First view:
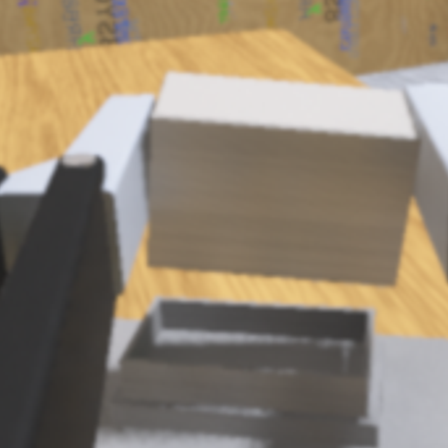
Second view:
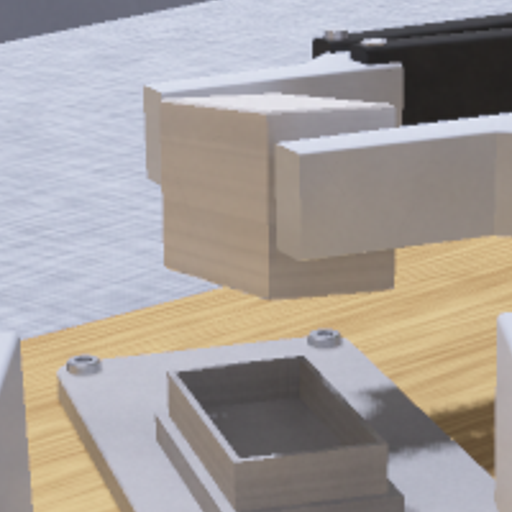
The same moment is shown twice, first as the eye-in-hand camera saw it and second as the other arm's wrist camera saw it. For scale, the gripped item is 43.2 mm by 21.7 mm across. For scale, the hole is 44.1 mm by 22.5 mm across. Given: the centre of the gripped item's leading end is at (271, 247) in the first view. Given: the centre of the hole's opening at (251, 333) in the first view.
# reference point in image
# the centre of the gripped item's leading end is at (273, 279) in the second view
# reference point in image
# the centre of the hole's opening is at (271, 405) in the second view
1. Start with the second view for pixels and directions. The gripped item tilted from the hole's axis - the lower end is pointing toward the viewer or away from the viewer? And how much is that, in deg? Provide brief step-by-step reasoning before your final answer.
Lower end at (273, 279)
20 mm back along its center line: (272, 155)
If it were straight, that would be at (271, 158)
The difference has a component of 3.9 px away from the viewer
At about 1.4 px/mm, that's 3.9 / 1.4 = 2.8 mm
Its upper end leans asin(2.8 / 20) = 8° that way, so its lower end points toward the viewer
Answer: Toward, 8°

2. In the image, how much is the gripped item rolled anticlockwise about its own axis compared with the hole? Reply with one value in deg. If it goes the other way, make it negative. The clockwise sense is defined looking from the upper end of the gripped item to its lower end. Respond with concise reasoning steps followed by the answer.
Across its lower end, its midline runs from (215, 284) to (330, 274)
Matched to the hole, that would run from (212, 282) to (334, 275)
So it's rolled about 9° anticlockwise
Answer: 9

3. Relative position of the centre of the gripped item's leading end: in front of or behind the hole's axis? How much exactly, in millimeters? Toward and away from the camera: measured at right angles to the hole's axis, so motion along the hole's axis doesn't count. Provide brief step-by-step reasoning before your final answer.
The second view: lower end at (273, 279), hole at (271, 405)
The first view: lower end at (271, 247), hole at (251, 333)
Let g be the gap along the axis, d the offset away from the second view's camera, and s the offset to the right in the second view
s ≈ 0.9 mm
In the second view it looks 20.6 mm out along the axis: 0.94 g + 0.34 d = 20.6
In the first view it looks 4.3 mm across the axis (right is positive): 0.89 d - 0.46 s = 4.3
Solving: g = 20.0 mm, d = 5.3 mm
Answer: Behind, 5.3 mm
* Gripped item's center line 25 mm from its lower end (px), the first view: (284, 121)
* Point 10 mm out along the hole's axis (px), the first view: (249, 288)
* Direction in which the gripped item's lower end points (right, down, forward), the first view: [-0.08, 0.90, 0.43]
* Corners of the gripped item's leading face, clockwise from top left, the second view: (167, 268), (277, 260), (391, 290), (270, 301)
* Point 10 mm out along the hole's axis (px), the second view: (270, 347)
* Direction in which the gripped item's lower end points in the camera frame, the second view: [0.02, 0.97, 0.26]
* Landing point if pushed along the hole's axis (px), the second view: (276, 394)
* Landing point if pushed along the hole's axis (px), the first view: (274, 341)
